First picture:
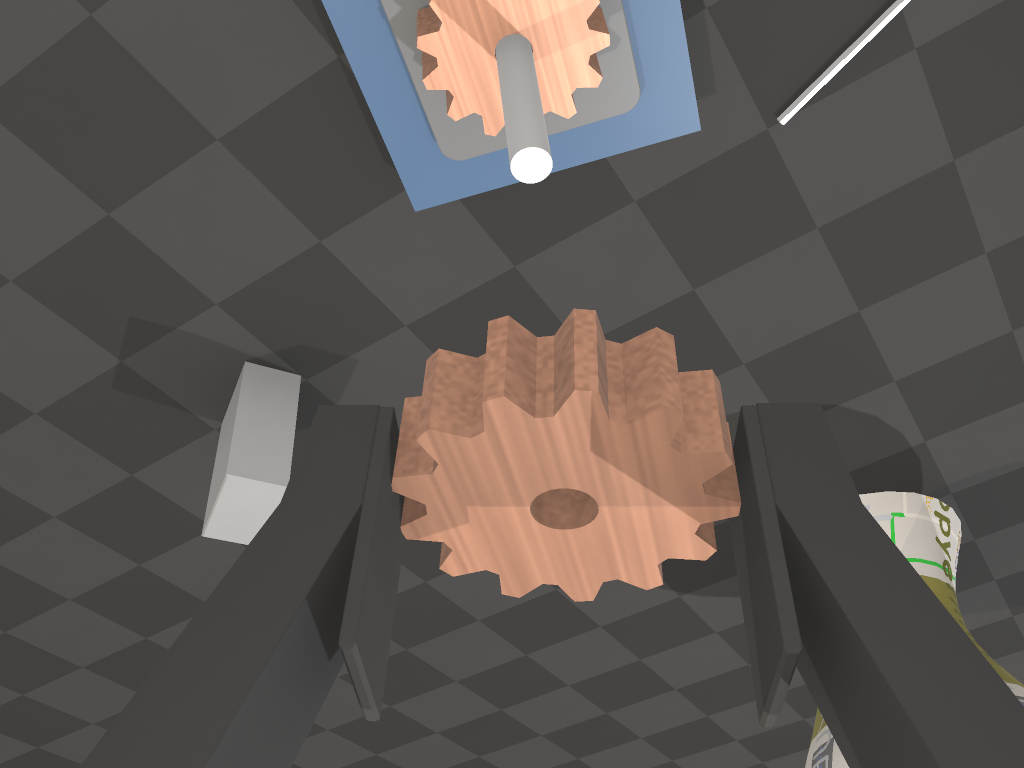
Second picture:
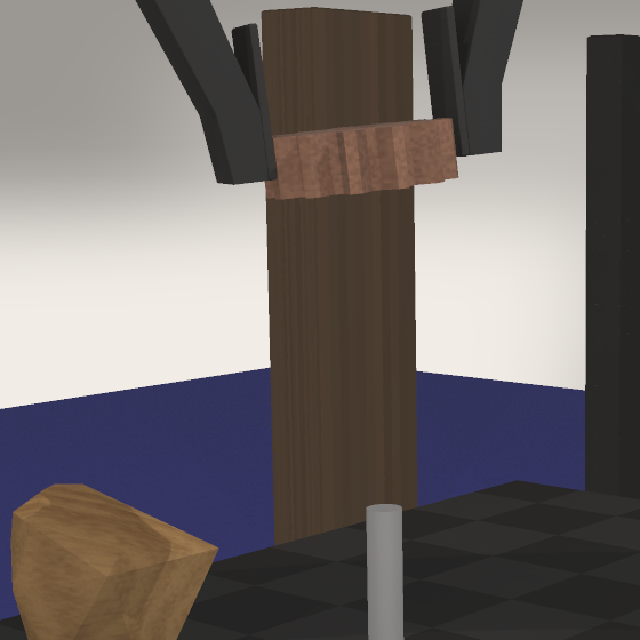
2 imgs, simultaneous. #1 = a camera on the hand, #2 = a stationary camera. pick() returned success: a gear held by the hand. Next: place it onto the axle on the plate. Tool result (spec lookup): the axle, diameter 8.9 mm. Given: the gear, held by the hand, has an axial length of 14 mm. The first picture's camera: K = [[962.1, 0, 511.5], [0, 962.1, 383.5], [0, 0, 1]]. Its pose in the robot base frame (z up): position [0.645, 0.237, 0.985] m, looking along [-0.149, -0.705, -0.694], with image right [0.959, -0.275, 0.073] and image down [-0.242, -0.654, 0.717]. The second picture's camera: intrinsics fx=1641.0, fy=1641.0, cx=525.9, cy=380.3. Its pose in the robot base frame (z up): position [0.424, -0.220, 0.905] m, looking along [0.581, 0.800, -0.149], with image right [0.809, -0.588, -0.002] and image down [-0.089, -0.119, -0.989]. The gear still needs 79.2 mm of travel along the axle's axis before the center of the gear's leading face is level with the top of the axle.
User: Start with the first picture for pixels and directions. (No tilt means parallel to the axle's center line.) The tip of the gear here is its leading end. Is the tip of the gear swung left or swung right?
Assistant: It's swung right.
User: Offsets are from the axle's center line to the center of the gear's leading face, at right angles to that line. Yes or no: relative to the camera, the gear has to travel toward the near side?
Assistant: No
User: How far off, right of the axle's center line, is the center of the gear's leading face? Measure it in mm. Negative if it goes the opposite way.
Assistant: -1.3
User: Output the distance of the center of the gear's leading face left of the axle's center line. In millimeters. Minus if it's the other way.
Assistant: +1.3
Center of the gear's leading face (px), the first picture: (564, 429)
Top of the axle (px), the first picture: (531, 165)
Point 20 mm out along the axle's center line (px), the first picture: (540, 223)
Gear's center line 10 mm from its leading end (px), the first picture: (564, 483)
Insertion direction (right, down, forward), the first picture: [-0.07, -0.72, 0.69]
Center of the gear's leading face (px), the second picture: (363, 187)
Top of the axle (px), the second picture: (384, 507)
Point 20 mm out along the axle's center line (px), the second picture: (382, 428)
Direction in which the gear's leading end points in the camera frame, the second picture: [0.10, 0.98, 0.19]
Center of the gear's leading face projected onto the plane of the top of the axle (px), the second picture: (368, 503)
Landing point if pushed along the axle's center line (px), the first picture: (520, 137)
